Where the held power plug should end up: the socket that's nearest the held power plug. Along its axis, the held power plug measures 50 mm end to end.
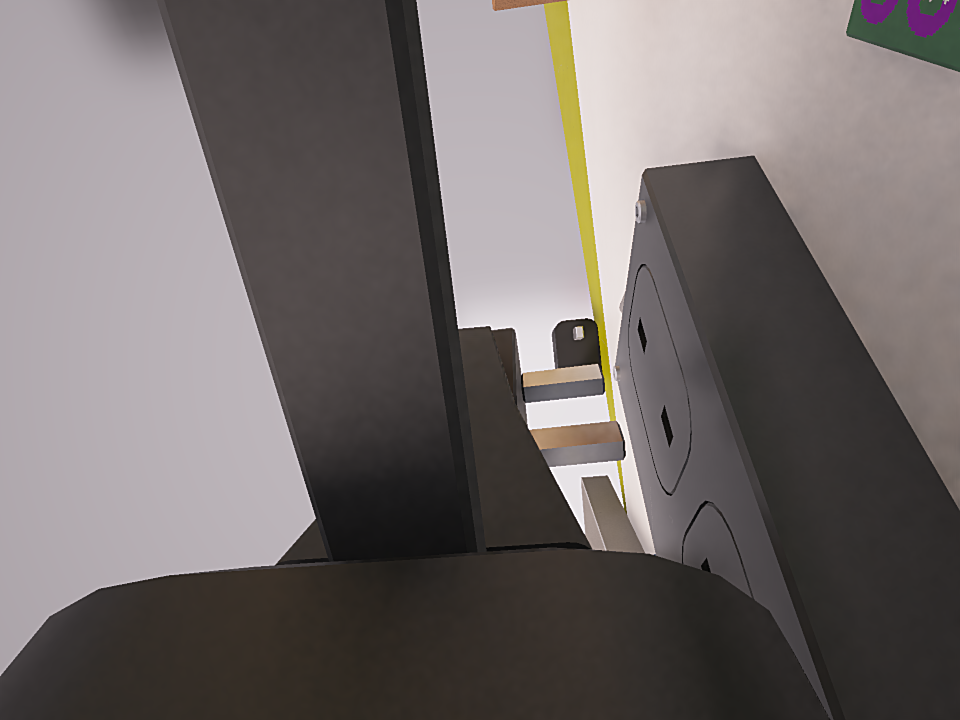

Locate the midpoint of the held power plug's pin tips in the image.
[611, 406]
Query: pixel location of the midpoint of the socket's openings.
[653, 378]
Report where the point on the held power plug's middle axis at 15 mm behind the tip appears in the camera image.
[534, 414]
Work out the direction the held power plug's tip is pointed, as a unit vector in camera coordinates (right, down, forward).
[0.99, -0.12, -0.11]
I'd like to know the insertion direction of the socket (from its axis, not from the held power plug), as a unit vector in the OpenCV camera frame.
[0.99, -0.10, -0.07]
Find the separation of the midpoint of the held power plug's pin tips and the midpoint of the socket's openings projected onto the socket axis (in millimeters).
9 mm
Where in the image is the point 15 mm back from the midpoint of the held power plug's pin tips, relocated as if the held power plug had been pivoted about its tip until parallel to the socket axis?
[534, 413]
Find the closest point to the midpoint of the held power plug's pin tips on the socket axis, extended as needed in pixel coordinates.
[606, 382]
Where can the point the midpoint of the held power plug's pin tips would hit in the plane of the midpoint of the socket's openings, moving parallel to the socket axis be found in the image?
[661, 402]
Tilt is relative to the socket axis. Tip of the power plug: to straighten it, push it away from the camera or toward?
Away
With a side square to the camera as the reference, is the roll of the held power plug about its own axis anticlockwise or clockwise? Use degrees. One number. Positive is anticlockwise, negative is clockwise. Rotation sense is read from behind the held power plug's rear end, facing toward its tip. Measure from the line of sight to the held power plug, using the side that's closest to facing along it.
-33
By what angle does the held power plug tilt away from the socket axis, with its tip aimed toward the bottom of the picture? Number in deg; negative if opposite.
-1
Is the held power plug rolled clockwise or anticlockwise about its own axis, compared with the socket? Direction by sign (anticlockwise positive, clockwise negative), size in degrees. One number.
27
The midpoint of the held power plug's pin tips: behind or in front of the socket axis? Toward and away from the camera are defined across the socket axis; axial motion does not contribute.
In front
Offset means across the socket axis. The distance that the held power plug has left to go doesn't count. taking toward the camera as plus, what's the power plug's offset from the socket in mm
+4 mm
